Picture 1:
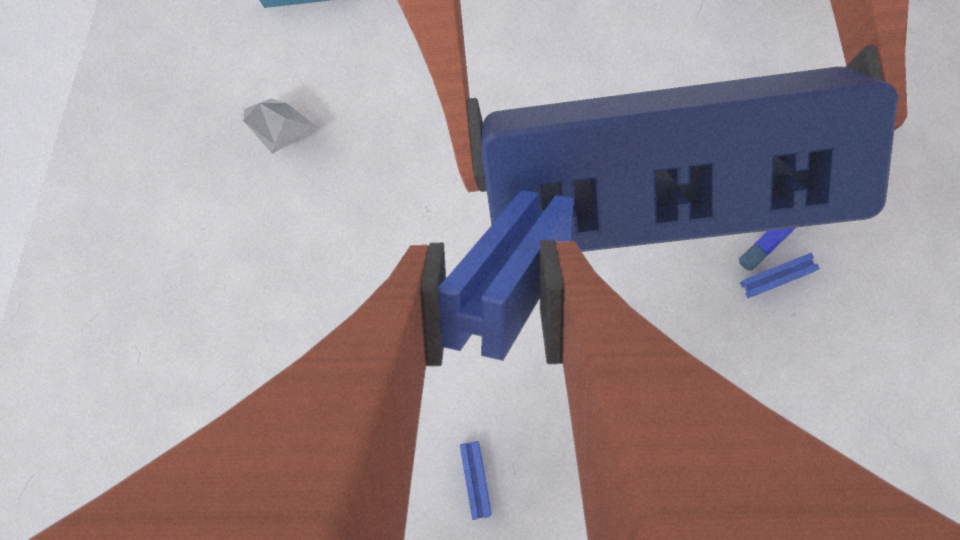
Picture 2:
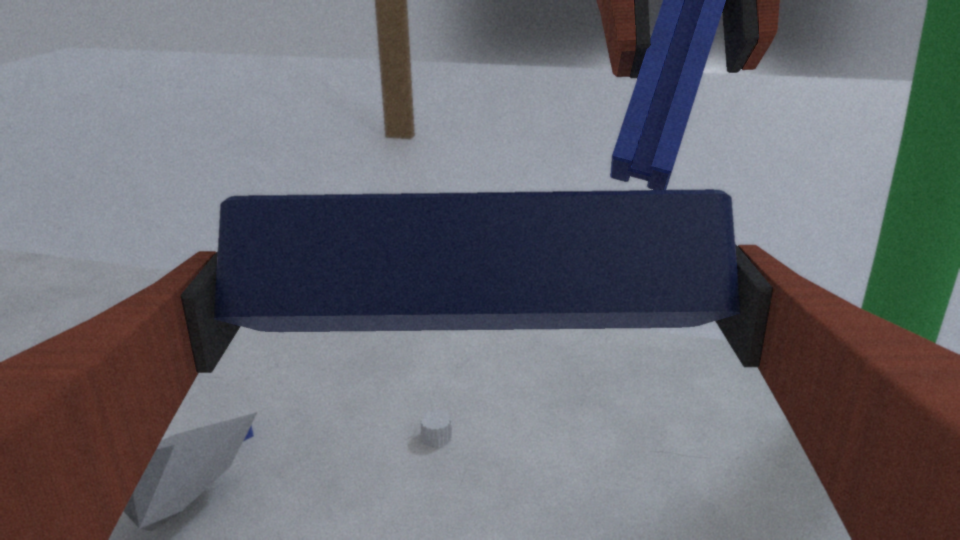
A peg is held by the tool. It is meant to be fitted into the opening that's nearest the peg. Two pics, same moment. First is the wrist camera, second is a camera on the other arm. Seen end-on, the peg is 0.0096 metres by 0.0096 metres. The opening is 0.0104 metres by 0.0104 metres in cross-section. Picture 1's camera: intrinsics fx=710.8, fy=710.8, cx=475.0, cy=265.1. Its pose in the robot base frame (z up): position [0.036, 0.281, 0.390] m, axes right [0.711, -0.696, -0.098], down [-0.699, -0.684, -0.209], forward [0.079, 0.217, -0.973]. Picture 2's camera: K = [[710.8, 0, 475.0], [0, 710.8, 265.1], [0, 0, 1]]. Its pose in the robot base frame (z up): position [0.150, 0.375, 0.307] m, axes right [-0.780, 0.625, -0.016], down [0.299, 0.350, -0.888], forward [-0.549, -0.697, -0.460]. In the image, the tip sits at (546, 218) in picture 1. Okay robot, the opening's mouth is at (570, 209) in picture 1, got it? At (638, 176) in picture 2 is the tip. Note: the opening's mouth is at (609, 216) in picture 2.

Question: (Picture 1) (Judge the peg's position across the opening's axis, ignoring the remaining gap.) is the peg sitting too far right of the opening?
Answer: no
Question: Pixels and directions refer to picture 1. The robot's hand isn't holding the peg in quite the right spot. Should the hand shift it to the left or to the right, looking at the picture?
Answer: It should shift it to the right.
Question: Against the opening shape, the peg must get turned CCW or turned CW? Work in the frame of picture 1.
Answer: CCW
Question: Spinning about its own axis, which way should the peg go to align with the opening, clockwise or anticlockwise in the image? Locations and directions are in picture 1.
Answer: It should go anticlockwise.
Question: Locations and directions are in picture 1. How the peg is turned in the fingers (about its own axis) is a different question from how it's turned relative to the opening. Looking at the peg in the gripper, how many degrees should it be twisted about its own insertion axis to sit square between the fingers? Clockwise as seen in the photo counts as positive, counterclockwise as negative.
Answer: -2°
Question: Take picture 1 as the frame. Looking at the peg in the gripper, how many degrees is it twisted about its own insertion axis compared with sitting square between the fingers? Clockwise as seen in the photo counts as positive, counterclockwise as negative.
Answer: 2°
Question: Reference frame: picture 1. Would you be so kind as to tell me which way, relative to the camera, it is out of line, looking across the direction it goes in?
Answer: Toward the camera
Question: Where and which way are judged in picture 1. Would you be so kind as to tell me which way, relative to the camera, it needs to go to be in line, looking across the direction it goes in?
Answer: Away from the camera
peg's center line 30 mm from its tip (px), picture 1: (490, 297)
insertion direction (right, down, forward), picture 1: [0.02, -0.42, 0.91]
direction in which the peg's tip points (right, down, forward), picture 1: [0.36, -0.44, 0.82]
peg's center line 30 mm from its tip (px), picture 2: (690, 15)
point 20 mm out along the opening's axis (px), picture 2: (604, 100)
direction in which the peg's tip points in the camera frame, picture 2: [-0.33, 0.93, -0.16]
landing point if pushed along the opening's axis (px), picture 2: (640, 214)
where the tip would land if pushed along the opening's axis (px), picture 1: (544, 205)
